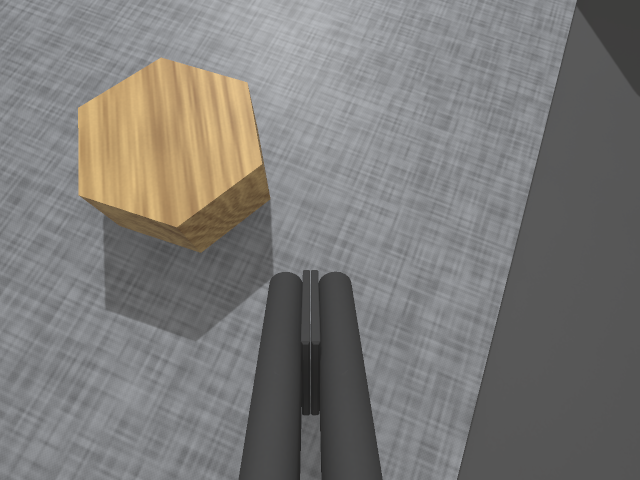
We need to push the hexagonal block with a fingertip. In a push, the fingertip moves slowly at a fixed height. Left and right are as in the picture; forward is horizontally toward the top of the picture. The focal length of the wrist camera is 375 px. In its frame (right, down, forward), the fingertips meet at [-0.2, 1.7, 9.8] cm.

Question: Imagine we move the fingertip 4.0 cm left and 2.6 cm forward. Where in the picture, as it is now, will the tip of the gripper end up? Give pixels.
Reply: [167, 210]

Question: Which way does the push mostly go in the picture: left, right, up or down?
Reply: left

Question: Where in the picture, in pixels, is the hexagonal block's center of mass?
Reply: [181, 156]

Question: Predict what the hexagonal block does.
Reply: It slides, and turns clockwise by about 30° (seen from above).

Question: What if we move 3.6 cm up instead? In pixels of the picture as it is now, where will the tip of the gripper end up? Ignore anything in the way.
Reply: [310, 269]
